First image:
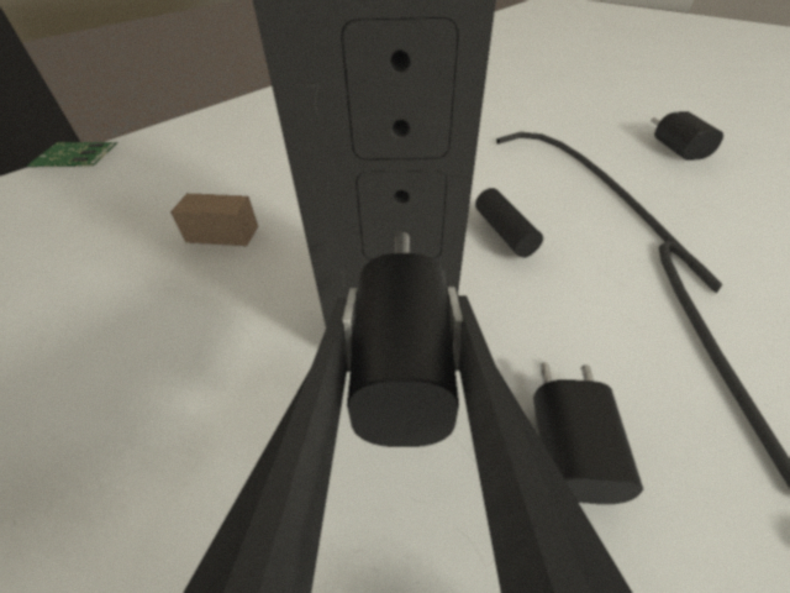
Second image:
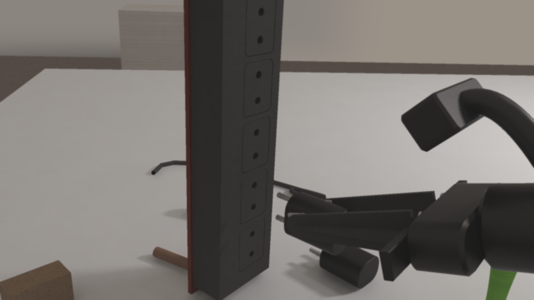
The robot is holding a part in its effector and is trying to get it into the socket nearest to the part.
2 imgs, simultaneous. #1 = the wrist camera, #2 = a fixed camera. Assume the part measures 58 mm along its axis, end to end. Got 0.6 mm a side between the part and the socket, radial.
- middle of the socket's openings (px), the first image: (401, 219)
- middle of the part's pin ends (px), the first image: (402, 259)
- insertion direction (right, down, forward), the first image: [0.00, -0.72, 0.70]
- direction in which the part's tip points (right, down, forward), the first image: [0.01, -0.72, 0.70]
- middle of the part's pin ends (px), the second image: (277, 205)
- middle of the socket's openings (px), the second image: (254, 196)
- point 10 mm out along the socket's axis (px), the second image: (263, 200)
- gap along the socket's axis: 23.3 mm
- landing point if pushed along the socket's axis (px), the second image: (254, 196)
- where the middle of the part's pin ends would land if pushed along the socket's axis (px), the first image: (401, 218)
